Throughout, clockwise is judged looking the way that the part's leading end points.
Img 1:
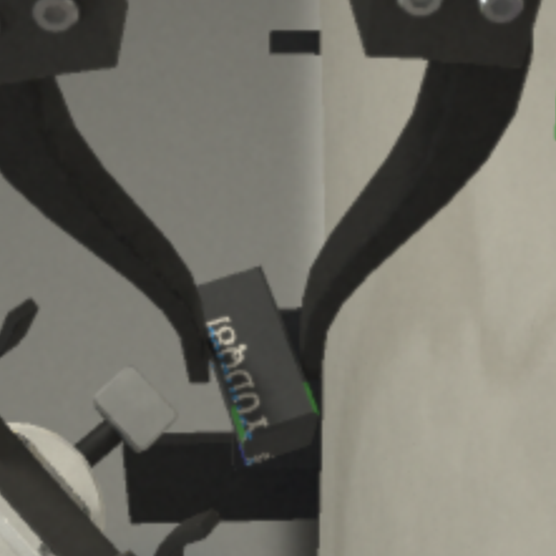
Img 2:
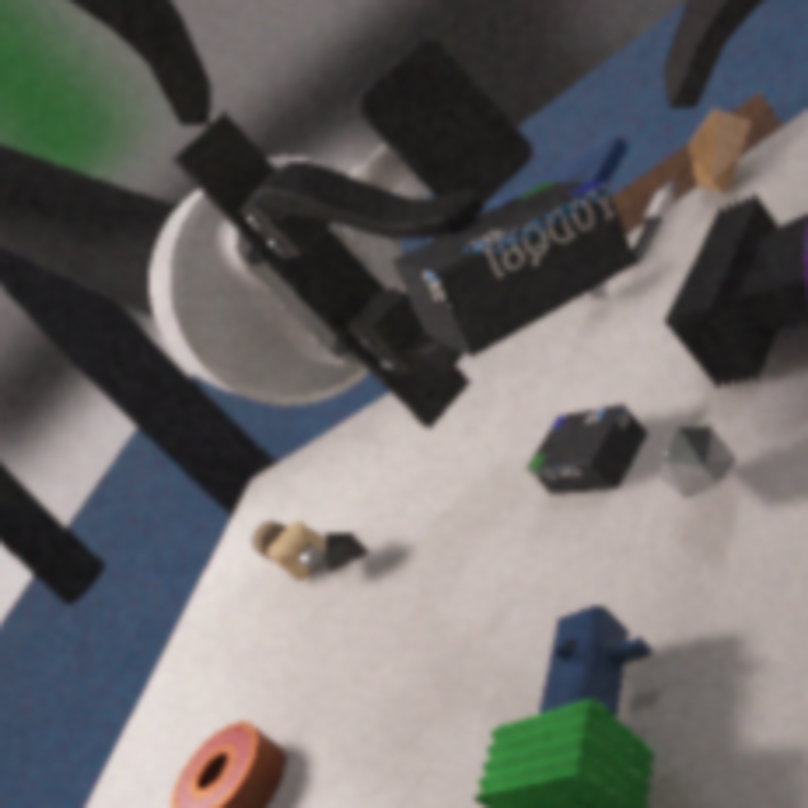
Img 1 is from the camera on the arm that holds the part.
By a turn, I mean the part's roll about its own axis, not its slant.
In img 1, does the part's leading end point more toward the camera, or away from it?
Away
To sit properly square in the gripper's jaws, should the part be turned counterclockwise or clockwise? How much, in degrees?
17° clockwise
